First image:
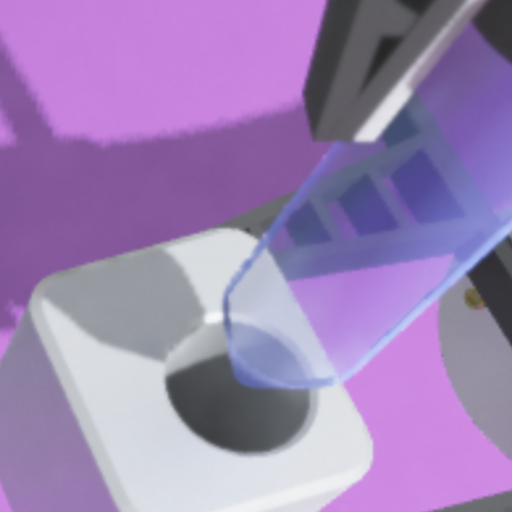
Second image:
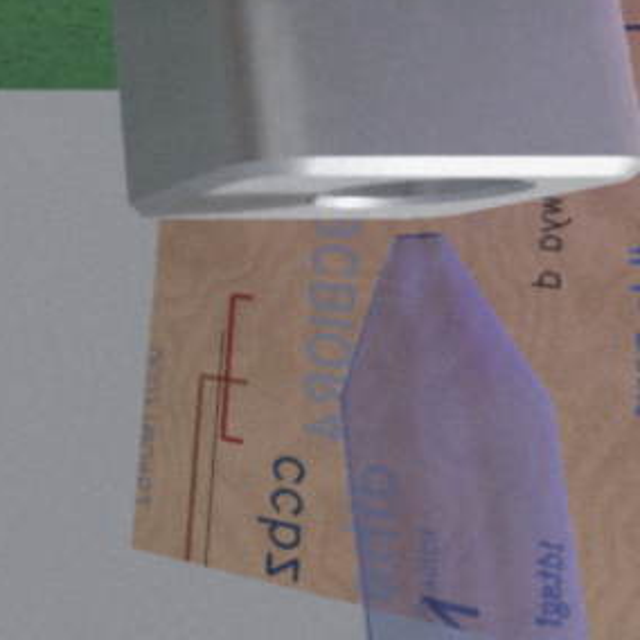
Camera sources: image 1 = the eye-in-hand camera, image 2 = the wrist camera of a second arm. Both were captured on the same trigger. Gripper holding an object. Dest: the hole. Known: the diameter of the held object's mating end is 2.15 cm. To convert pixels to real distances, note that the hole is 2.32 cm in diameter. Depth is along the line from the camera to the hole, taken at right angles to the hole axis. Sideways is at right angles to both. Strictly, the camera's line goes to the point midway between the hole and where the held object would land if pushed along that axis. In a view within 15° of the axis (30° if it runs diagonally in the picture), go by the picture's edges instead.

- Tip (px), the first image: x=250, y=371
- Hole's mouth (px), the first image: x=238, y=383
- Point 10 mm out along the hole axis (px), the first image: x=261, y=358
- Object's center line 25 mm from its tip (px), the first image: x=311, y=303
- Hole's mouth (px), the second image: x=412, y=193
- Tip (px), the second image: x=418, y=235
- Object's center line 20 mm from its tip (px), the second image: x=441, y=404
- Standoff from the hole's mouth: 5.2 mm
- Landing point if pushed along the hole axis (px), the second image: x=412, y=193
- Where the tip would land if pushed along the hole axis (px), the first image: x=238, y=383
